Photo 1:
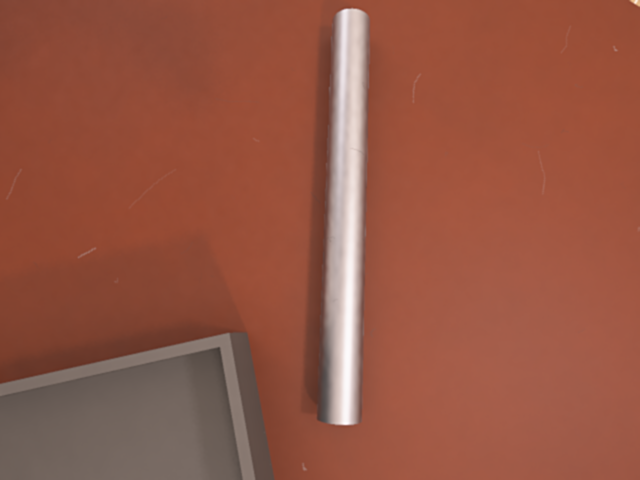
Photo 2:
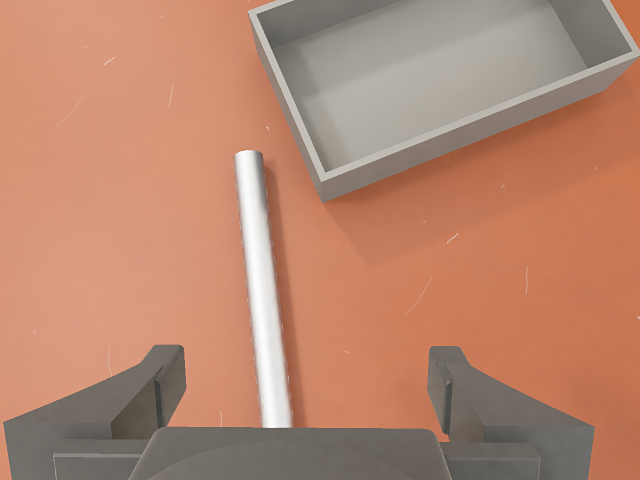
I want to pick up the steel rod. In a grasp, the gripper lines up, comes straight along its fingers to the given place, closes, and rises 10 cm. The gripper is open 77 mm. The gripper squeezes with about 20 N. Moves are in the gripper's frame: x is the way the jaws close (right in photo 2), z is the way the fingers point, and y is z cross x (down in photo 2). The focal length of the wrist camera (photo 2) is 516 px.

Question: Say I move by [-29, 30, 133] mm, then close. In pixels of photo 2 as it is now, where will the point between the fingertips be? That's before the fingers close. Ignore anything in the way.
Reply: [265, 309]

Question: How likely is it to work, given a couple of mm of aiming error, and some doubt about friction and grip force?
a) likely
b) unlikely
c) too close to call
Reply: a
